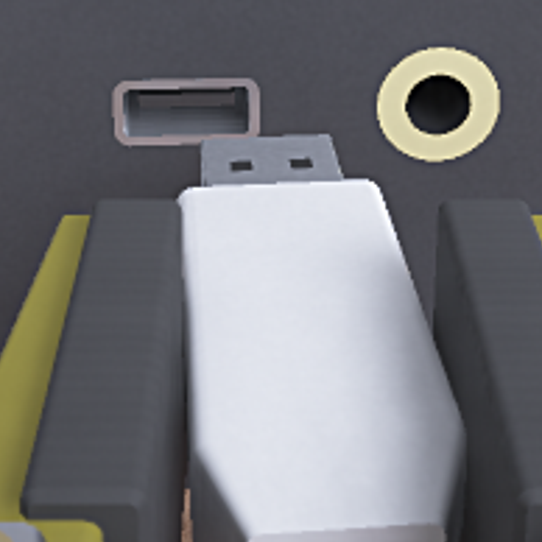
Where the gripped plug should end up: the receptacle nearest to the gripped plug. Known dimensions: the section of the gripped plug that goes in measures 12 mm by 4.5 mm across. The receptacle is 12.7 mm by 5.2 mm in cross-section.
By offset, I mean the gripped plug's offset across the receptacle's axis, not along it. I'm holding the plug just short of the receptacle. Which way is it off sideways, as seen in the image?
Right.

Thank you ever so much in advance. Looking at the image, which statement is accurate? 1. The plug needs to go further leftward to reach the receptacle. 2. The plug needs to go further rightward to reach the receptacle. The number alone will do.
1

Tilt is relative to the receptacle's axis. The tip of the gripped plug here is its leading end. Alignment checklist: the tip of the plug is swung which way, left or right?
left

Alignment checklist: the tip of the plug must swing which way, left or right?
right
